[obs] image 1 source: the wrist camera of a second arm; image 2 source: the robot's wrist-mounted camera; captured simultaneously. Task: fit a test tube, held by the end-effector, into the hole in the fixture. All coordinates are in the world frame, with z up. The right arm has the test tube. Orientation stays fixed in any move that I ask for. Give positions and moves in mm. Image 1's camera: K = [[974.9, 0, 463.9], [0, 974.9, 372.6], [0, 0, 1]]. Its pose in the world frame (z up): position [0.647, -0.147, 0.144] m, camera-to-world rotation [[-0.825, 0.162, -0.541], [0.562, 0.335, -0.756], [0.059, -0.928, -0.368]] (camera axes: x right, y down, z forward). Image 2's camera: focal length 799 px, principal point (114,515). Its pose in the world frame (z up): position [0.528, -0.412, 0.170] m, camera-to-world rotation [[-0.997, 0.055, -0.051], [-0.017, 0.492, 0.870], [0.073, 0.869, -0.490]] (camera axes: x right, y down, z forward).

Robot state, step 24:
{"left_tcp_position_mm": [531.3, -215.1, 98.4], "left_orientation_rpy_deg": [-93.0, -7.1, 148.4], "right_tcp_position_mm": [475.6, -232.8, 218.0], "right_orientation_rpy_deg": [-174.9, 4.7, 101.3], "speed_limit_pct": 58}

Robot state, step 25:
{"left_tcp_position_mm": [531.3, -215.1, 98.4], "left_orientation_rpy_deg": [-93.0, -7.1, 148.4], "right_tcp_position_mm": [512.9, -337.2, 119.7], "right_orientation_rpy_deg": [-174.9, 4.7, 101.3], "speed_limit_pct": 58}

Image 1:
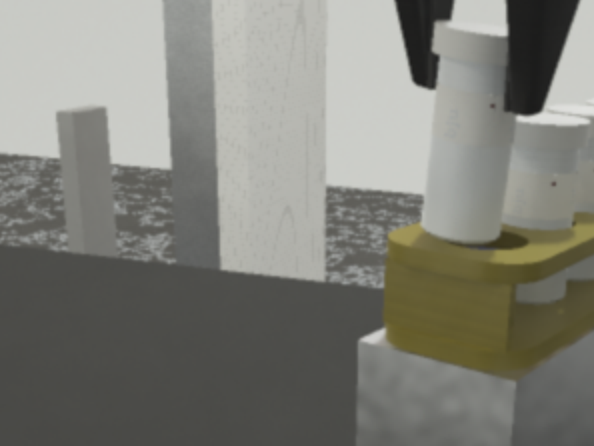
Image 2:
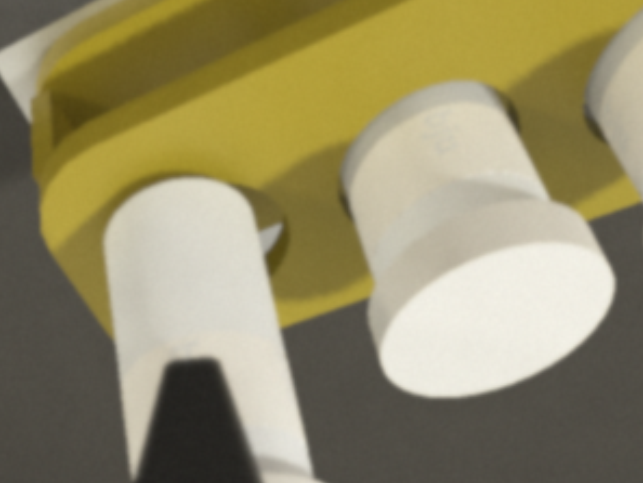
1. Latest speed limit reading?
58%
